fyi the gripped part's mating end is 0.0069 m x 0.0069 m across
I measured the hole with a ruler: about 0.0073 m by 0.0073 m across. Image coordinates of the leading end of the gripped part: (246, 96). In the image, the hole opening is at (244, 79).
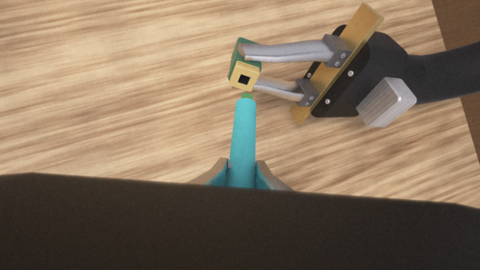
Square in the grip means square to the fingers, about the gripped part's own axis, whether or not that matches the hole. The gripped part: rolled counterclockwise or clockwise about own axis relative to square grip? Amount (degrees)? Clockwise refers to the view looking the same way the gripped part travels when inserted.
Hard to tell from this view: probably between 16.0 degrees clockwise and 15.0 degrees counterclockwise. I'd look again from closer, or from another side.
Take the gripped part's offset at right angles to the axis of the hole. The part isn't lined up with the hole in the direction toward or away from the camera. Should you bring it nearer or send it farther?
Farther
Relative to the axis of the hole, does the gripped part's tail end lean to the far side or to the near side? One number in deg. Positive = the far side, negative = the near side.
8.9
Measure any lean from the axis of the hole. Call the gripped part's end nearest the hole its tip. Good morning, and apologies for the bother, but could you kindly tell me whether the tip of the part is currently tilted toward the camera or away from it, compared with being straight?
Toward
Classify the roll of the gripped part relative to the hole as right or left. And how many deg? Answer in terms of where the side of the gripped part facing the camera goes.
Unclear from this view: somewhere between 14.0 degrees left and 17.0 degrees right. I'd look again from closer, or from another side.
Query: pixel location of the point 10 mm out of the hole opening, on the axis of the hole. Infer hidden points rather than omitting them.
(243, 88)
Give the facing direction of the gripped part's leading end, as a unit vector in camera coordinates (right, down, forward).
[0.07, -0.84, 0.54]
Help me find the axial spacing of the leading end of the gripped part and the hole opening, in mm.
27
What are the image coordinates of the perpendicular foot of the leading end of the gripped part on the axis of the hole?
(242, 103)
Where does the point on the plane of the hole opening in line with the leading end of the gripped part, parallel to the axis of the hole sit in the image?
(248, 72)
